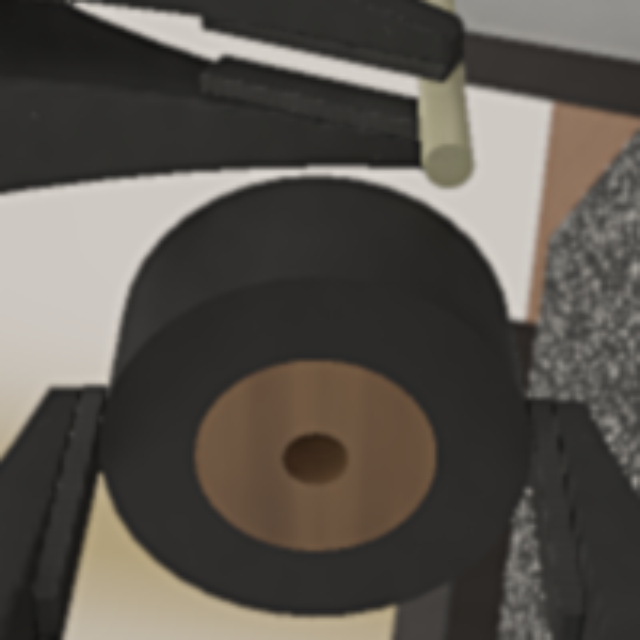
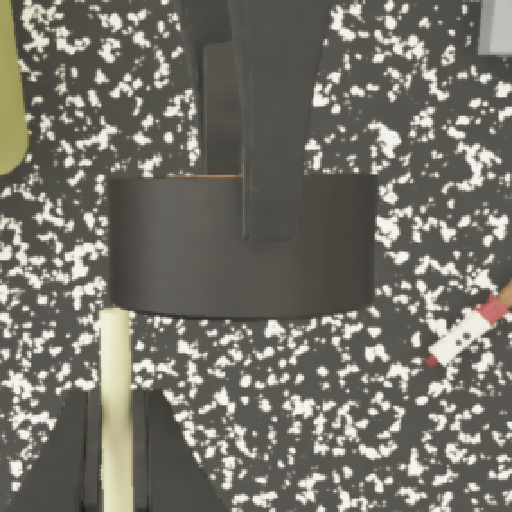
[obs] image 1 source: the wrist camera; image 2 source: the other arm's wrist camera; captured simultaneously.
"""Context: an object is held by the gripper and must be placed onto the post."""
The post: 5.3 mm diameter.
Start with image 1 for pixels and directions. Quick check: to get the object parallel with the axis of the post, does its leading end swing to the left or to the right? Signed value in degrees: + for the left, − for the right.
-1

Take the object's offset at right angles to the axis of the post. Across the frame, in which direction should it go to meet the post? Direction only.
right

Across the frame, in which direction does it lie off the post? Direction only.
left

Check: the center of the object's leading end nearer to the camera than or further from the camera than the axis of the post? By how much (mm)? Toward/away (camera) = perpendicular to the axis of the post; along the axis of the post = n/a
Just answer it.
Further, 19 mm

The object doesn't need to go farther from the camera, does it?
No, it doesn't.
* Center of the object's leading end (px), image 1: (316, 341)
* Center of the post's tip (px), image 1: (449, 166)
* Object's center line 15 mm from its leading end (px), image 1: (315, 427)
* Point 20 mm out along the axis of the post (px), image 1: (458, 269)
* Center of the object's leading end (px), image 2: (238, 300)
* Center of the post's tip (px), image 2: (114, 311)
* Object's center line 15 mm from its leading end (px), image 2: (239, 207)
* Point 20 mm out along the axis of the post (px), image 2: (112, 197)
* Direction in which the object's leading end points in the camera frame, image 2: [0.02, 0.99, 0.17]
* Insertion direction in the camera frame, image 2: [0.02, 0.98, 0.19]
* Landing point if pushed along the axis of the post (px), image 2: (238, 323)
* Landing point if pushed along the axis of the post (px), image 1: (316, 322)

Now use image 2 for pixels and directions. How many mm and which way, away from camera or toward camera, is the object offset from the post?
12 mm toward the camera.

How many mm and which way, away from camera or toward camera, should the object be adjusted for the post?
12 mm away from the camera.
